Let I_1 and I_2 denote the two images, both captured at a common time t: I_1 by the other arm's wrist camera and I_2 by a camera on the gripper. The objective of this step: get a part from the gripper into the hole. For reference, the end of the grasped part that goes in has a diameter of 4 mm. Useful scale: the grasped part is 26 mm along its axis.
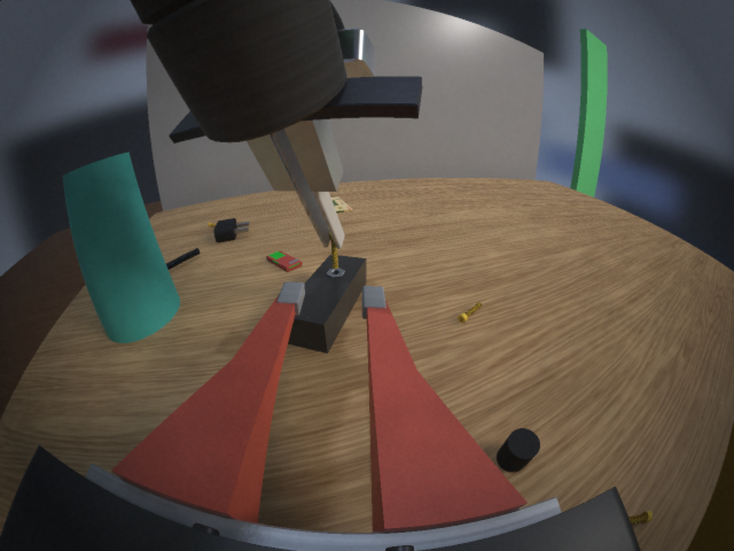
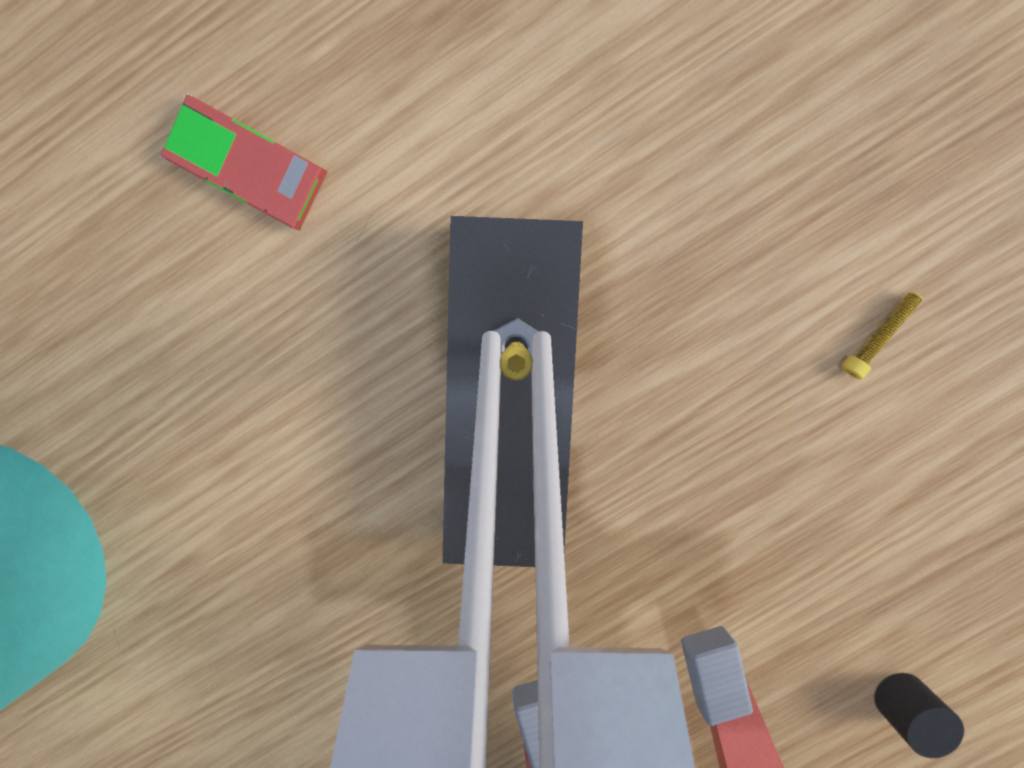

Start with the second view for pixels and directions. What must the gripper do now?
It's lined up and straight, so slide it straight in.
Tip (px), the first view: (335, 267)
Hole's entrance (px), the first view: (335, 271)
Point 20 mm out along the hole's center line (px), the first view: (334, 246)
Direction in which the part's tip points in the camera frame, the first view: [0.00, 0.87, 0.50]
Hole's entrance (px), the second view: (516, 348)
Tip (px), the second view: (516, 350)
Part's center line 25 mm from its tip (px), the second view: (516, 363)
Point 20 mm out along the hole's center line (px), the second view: (516, 357)
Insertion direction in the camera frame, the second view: [0.01, -0.14, 0.99]
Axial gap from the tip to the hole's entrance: 4 mm
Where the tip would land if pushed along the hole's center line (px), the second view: (516, 348)
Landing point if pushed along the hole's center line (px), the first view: (335, 272)

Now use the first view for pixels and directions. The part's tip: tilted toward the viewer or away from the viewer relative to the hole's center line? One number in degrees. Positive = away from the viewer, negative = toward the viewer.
0
